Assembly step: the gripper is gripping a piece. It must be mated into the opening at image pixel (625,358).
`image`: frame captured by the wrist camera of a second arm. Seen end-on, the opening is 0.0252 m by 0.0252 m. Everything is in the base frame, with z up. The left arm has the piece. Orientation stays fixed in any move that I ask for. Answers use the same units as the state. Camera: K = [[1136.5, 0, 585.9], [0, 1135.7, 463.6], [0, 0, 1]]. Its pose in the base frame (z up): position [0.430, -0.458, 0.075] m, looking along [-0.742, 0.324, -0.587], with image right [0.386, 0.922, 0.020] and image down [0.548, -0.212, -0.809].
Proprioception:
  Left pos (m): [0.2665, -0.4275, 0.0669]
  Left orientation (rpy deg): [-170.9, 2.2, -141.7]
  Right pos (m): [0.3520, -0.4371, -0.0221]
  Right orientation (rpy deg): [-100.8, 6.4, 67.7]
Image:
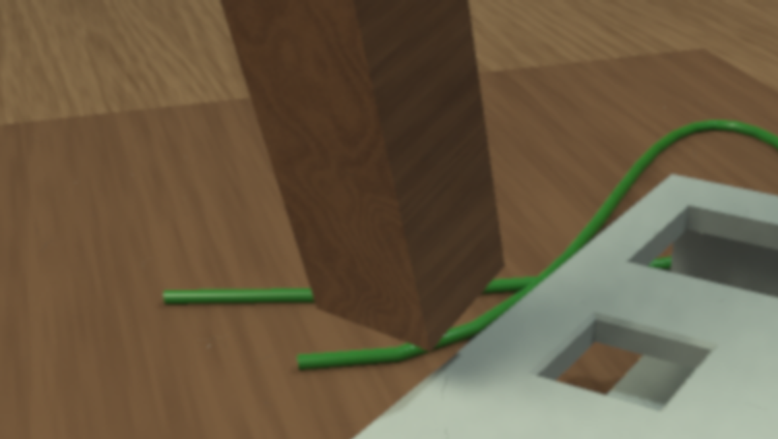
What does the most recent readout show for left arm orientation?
[-170.9, 2.2, -141.7]
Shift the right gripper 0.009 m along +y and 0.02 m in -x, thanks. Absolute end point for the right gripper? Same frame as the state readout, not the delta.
[0.3320, -0.4281, -0.0221]
